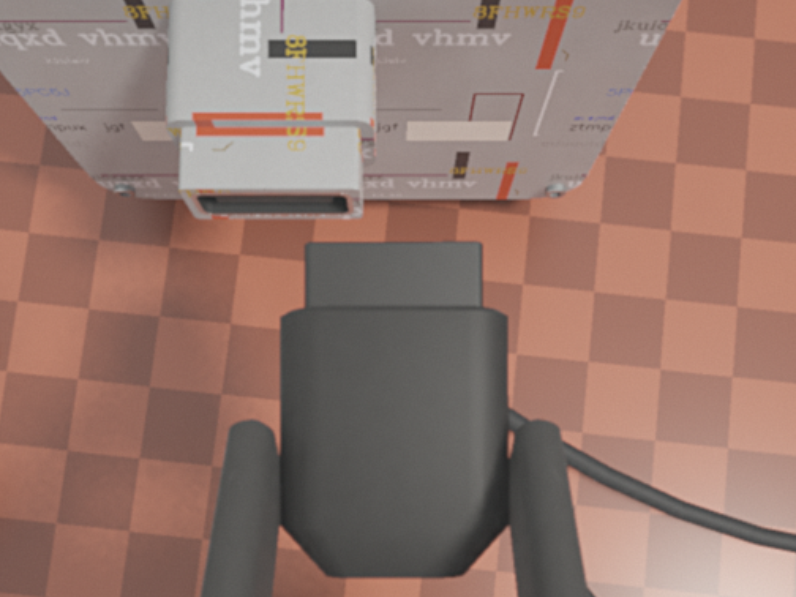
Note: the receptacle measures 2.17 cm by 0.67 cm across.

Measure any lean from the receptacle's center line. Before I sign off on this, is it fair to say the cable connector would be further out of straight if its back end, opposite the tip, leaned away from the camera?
Yes
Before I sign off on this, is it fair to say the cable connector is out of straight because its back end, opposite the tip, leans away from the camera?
Yes
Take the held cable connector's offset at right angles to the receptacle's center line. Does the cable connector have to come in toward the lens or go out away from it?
out
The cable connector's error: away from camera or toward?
Toward the camera.
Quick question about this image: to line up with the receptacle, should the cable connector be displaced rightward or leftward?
It should be displaced leftward.
